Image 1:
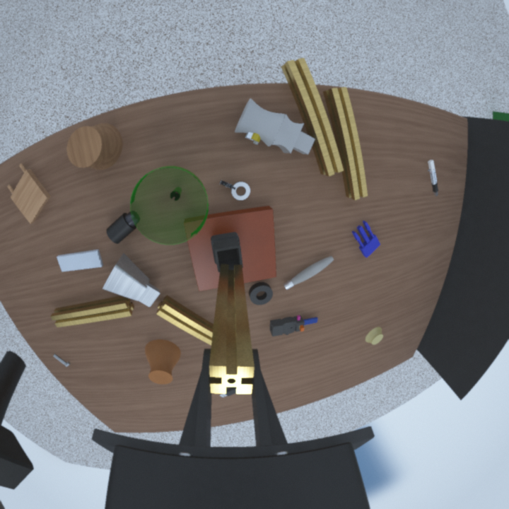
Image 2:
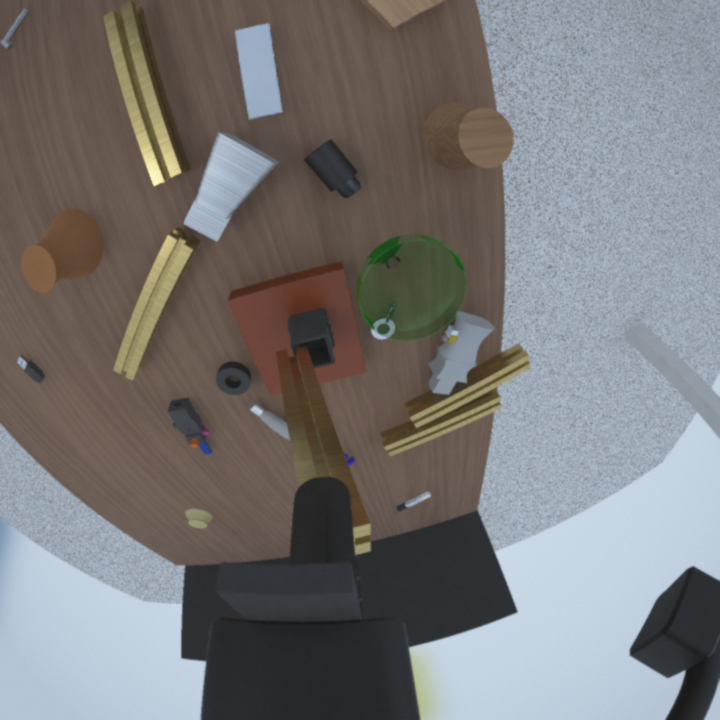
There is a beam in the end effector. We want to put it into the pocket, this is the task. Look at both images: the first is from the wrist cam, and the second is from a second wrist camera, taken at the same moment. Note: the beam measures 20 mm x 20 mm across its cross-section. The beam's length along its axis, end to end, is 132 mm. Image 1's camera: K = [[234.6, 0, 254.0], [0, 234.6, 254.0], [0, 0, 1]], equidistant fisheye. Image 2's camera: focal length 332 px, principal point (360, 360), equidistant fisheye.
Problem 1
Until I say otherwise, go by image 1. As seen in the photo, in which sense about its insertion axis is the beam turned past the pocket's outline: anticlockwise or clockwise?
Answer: clockwise
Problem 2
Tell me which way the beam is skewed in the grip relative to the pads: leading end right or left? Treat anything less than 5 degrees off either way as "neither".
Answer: neither
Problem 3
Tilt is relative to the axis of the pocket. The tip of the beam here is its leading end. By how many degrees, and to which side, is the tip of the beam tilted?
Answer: 6° to the right
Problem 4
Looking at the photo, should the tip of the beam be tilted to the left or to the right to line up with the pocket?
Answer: To the left.
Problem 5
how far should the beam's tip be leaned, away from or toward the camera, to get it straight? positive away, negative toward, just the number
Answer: -9°
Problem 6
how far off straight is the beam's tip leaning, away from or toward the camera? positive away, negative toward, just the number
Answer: +9°
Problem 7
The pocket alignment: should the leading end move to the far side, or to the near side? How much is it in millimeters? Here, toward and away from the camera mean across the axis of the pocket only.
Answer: 13.7 mm to the near side
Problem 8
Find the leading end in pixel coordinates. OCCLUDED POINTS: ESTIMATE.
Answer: (231, 274)
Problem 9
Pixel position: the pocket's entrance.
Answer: (229, 259)
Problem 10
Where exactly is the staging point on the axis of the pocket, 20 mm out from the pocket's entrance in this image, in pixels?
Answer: (231, 269)
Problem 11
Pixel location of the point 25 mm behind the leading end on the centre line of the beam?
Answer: (230, 285)
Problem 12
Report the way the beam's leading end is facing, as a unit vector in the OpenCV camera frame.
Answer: [-0.09, -0.30, 0.95]
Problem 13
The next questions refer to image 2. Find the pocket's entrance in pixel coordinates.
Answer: (313, 353)
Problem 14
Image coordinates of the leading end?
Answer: (293, 362)
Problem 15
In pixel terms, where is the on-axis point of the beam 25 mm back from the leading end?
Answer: (297, 382)
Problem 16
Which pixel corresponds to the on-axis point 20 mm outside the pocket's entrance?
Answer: (315, 372)
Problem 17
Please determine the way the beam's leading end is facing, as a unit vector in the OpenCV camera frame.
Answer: [-0.28, -0.47, 0.84]
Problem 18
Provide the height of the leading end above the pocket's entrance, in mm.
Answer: 4.4
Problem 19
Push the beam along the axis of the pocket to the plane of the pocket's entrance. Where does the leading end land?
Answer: (293, 358)
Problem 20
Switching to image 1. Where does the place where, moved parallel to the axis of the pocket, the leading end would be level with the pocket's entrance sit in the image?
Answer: (230, 272)
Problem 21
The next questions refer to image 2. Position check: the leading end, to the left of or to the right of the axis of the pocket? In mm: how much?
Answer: 13.5 mm left
